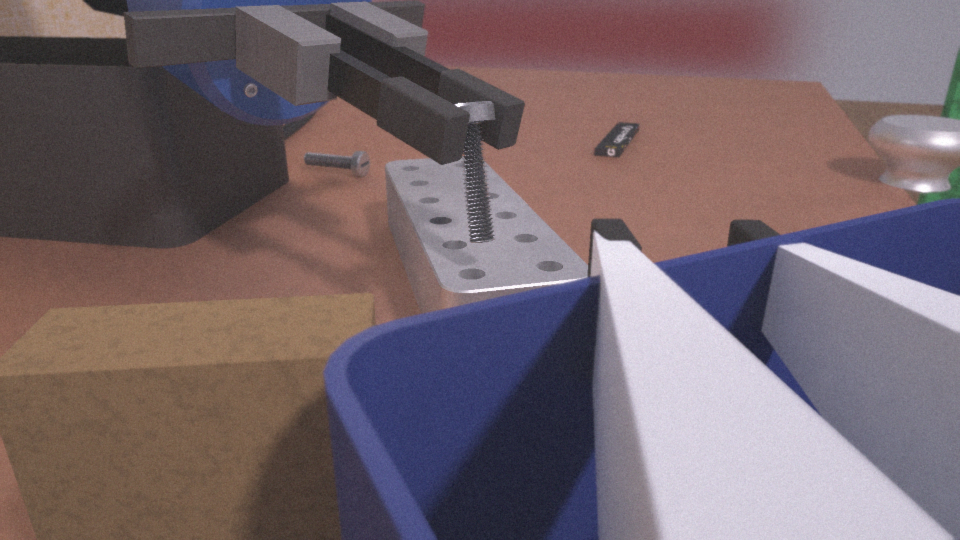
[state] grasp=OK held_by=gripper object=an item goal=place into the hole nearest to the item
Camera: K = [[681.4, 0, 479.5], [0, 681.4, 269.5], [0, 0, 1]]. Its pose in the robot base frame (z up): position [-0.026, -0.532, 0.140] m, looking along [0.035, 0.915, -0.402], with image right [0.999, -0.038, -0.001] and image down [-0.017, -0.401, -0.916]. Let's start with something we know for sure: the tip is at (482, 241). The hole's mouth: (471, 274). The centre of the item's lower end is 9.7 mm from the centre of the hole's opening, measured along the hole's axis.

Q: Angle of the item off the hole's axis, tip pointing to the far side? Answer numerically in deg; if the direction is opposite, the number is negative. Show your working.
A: If it were straight, the item would be seen about 69° from end-on
It's seen about 82° from end-on
Its top leans 82 - 69 = 13° to the far side, so its tip points to the near side
So: -13
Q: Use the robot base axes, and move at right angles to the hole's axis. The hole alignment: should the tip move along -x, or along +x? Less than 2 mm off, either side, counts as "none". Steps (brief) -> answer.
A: Move right ≈ -3.2 mm, along [1.00, -0.03, 0.00]
Move to the far side ≈ -2.5 mm, along [0.03, 1.00, 0.00]
x: -3.2 × 1.0 + -2.5 × 0.03 = -3.3 mm
So: -x
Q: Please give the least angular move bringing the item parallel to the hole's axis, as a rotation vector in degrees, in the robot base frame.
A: [13, 6, 0]
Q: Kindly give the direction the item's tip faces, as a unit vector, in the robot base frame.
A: [0.10, -0.23, -0.97]
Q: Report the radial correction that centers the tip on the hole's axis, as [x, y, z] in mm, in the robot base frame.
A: [-3.3, -2.4, 0.0]
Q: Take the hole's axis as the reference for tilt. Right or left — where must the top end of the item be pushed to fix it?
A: It must be pushed to the right.
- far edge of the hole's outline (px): (471, 268)
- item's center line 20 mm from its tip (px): (475, 174)
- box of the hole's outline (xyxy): [458, 268, 485, 279]
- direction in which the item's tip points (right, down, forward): [0.11, 0.98, 0.19]
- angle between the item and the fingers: 62 degrees
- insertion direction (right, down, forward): [0.00, 0.92, 0.40]
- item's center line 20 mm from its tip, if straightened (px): (482, 176)
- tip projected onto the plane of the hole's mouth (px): (482, 270)
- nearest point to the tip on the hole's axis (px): (471, 244)
